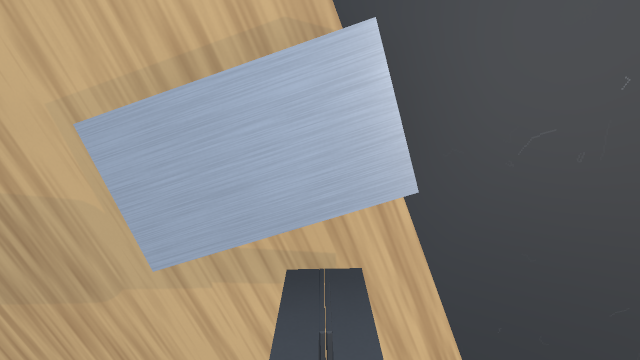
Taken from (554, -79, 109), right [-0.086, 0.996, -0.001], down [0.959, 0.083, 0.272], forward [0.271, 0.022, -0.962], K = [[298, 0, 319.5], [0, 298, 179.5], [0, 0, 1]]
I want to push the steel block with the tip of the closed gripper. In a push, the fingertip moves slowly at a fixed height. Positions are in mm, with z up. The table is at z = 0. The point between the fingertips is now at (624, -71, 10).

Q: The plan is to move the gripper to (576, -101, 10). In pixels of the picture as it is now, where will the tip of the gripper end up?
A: (248, 155)

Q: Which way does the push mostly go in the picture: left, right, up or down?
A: up

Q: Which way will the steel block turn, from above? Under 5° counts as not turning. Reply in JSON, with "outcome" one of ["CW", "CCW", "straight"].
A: {"outcome": "CW"}

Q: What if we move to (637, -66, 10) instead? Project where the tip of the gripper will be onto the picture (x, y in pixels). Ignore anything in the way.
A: (334, 313)

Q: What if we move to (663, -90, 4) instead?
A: (272, 349)

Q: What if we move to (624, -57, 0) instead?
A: (356, 272)

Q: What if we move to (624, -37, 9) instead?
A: (411, 289)

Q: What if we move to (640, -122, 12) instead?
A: (188, 314)
